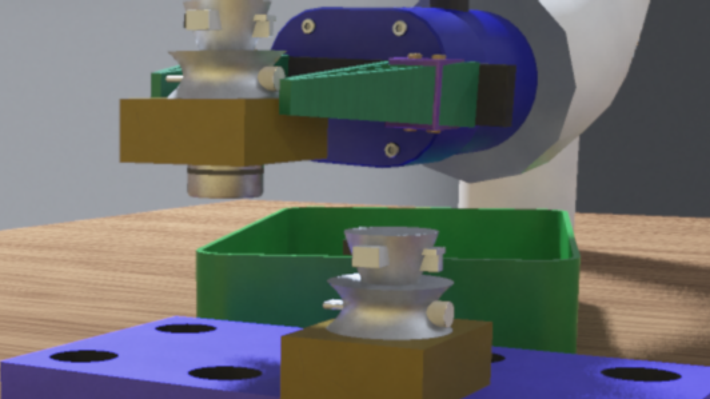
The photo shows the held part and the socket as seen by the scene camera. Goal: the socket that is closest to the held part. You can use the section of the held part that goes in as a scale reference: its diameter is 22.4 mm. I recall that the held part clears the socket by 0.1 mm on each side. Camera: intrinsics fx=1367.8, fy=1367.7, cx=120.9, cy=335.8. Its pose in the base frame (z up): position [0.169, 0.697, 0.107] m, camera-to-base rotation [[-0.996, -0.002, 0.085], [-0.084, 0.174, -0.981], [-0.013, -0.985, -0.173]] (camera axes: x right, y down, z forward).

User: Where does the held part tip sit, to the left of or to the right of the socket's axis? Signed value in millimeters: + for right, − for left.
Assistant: 0.1
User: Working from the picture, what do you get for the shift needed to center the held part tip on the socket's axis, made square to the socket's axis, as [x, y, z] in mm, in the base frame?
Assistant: [0.1, 0.1, 0.0]
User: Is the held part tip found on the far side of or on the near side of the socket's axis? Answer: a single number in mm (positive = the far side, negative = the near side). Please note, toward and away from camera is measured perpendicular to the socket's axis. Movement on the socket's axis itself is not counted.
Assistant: 0.1
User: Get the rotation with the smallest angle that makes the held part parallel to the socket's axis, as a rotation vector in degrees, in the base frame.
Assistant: [0, 1, 0]
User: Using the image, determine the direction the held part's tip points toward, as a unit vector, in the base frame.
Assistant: [0.01, -0.01, -1.00]
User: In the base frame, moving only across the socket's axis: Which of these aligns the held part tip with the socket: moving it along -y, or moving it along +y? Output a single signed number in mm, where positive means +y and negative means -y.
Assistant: 0.1
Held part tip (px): (225, 195)
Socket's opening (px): (224, 373)
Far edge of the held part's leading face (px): (225, 193)
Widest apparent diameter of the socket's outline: 75 px
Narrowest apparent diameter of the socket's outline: 15 px
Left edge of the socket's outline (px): (187, 372)
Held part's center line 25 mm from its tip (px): (226, 109)
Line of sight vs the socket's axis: 78.5 degrees
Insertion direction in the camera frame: [0.01, 0.98, 0.17]
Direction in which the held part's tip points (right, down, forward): [0.00, 0.98, 0.18]
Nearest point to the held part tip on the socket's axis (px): (225, 195)
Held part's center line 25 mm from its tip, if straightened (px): (225, 109)
